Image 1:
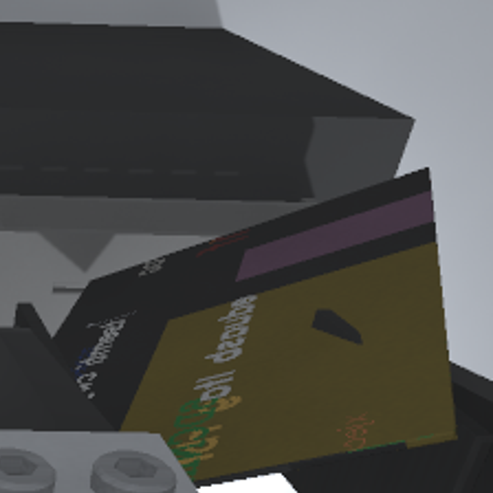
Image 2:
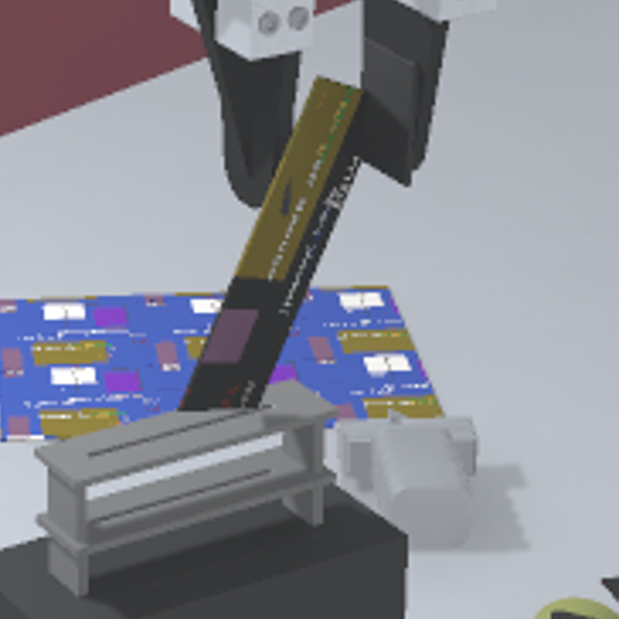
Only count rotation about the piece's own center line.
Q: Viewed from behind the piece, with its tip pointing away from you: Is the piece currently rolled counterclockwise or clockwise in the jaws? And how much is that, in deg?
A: Counterclockwise, 32°

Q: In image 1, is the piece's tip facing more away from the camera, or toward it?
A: Away
